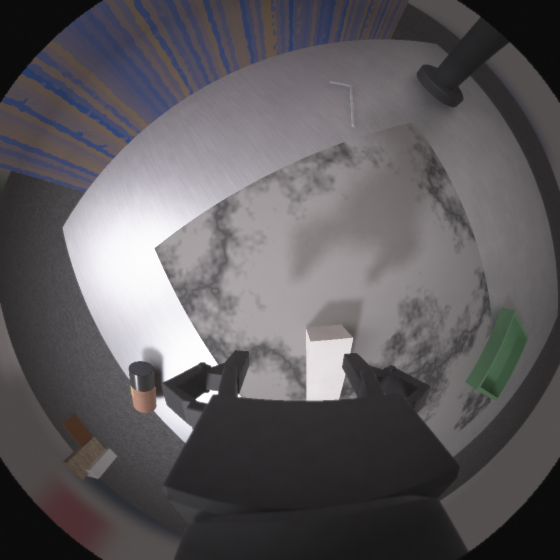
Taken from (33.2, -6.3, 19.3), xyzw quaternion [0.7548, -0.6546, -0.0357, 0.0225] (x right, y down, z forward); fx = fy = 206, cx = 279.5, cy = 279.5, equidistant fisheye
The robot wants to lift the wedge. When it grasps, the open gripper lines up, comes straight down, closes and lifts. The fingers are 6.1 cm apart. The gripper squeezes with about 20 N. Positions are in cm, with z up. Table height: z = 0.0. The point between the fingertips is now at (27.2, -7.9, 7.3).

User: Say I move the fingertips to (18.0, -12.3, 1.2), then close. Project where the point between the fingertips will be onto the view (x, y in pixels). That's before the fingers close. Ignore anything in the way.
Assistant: (319, 411)

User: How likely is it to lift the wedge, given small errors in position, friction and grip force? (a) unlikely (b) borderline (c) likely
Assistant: a

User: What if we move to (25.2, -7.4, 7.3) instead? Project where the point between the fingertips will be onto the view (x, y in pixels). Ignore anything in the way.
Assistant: (283, 386)

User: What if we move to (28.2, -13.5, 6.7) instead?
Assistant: (375, 351)
